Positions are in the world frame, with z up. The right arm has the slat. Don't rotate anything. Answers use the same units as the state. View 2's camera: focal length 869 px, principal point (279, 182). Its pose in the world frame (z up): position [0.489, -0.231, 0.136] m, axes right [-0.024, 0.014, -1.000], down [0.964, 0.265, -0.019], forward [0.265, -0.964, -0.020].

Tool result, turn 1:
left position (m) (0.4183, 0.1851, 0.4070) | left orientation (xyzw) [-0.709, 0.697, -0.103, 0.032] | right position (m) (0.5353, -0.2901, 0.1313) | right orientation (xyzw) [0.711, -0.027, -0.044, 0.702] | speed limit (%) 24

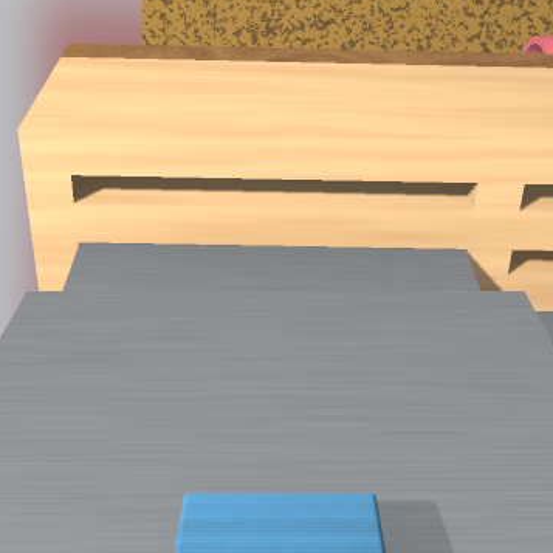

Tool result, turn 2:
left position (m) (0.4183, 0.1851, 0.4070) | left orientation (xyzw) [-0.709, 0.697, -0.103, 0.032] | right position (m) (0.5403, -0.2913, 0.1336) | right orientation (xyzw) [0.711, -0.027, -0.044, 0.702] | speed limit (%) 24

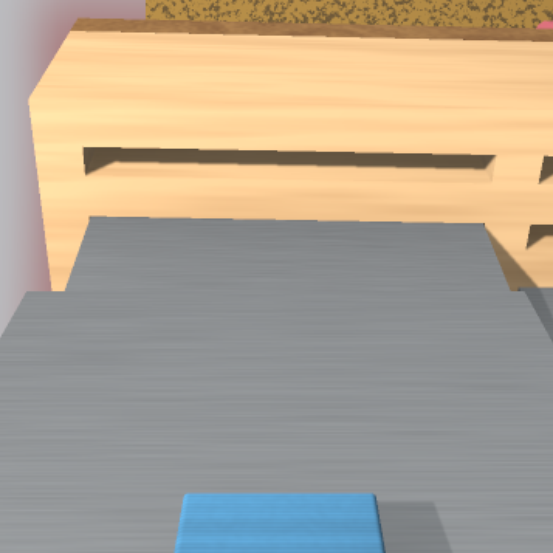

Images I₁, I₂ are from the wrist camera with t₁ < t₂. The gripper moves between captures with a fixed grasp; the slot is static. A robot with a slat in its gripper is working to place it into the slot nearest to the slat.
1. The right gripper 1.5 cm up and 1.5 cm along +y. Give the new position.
(0.5403, -0.2763, 0.1486)
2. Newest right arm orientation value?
[0.711, -0.027, -0.044, 0.702]
